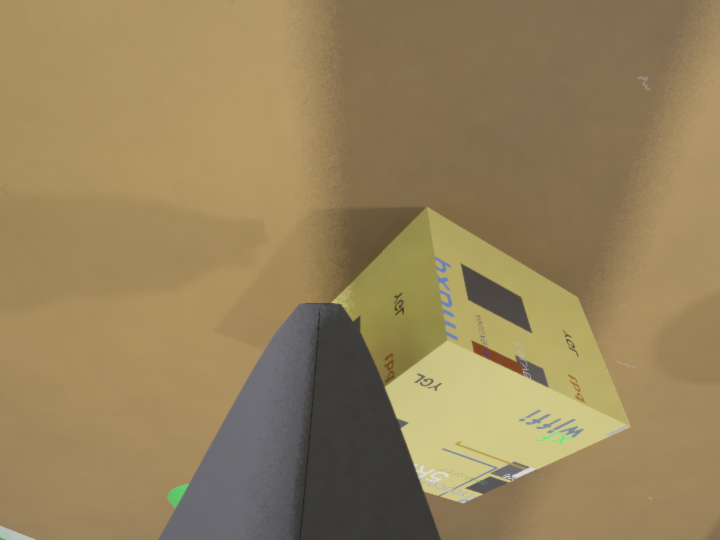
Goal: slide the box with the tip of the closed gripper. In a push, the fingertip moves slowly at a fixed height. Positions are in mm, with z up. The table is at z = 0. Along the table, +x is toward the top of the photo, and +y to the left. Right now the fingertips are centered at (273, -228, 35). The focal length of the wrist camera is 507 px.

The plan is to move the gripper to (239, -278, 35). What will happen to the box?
It slides, and turns clockwise by about 35° (seen from above).

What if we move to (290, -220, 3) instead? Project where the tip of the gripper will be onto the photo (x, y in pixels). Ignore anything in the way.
(296, 191)

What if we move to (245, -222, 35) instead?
(305, 369)

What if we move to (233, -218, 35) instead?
(295, 390)

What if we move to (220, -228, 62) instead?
(325, 492)
